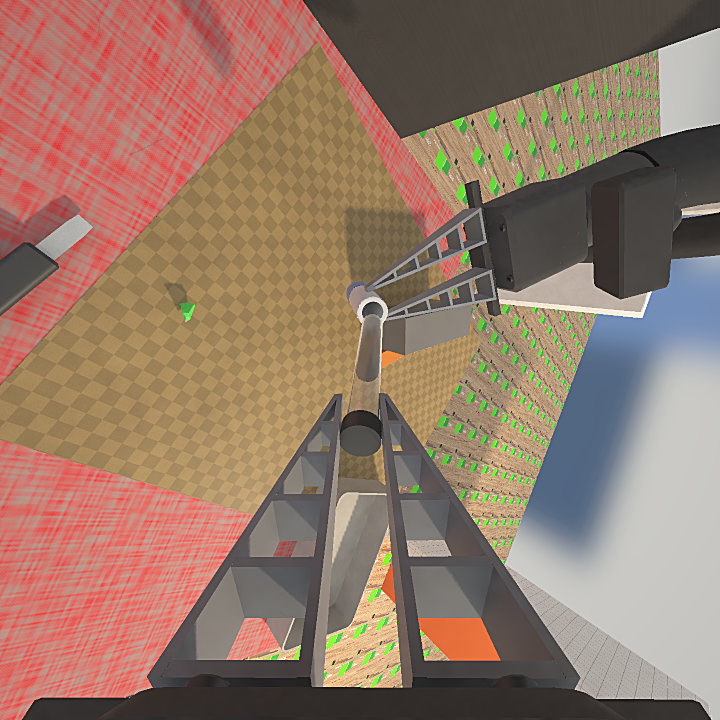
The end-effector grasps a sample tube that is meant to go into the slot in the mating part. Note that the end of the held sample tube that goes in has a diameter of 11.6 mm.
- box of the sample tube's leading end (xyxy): [363, 314, 381, 331]
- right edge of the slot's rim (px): (383, 312)
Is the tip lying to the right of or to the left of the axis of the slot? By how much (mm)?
left, 3.9 mm
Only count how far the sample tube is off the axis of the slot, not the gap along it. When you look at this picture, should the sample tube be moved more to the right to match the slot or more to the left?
right
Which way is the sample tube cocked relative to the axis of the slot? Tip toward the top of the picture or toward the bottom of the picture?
up
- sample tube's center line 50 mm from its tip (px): (367, 371)
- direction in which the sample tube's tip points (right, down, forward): [0.08, -0.51, 0.86]
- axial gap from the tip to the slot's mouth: 20.2 mm
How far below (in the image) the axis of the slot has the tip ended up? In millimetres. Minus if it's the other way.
1.0
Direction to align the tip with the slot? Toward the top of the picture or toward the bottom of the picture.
up
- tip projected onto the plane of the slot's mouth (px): (366, 314)
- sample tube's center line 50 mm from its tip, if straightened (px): (394, 354)
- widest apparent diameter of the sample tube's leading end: 19 px
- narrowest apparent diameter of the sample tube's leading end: 17 px
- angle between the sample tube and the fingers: 8°
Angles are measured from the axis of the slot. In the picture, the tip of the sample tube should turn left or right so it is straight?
left
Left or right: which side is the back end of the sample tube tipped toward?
Left
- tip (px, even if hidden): (372, 323)
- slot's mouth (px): (372, 312)
